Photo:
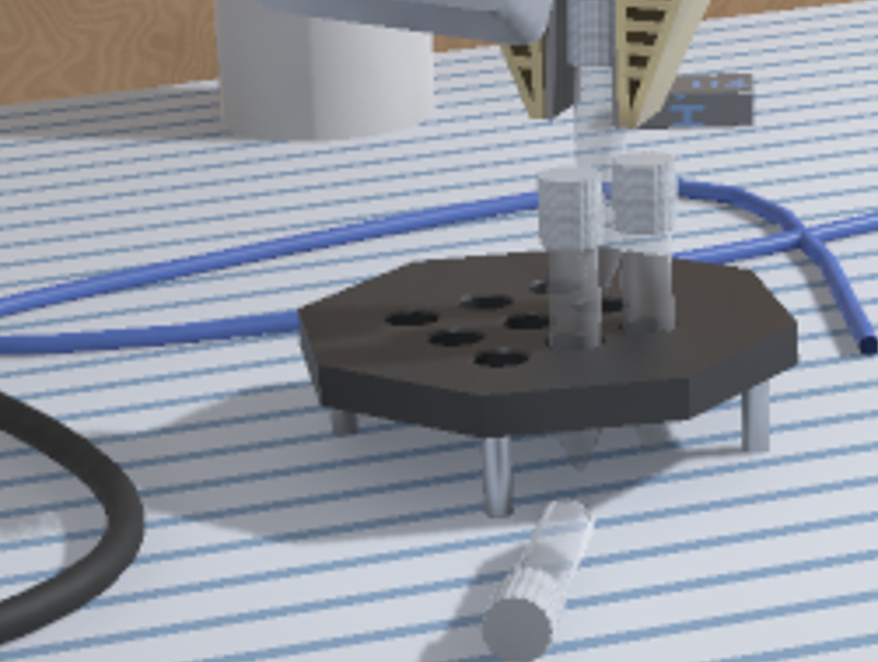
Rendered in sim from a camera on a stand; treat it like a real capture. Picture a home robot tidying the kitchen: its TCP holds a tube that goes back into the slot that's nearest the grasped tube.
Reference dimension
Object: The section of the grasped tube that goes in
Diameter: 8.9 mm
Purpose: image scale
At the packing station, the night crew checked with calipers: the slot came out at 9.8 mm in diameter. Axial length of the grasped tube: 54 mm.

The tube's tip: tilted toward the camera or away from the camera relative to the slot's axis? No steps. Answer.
toward
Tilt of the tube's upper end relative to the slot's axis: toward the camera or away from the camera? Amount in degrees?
away, 4 degrees
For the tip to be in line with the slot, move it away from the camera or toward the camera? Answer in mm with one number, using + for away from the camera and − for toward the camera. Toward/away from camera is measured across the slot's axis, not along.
-0.1
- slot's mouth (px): (600, 305)
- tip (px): (600, 291)
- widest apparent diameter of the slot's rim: 54 px
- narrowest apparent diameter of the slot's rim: 15 px
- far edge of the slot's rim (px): (600, 297)
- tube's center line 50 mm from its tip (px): (598, 16)
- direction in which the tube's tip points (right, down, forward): [0.03, 0.97, 0.24]
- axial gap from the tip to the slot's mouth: 2.5 mm
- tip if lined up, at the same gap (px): (600, 291)
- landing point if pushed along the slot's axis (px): (600, 304)
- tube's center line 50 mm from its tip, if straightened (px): (591, 20)
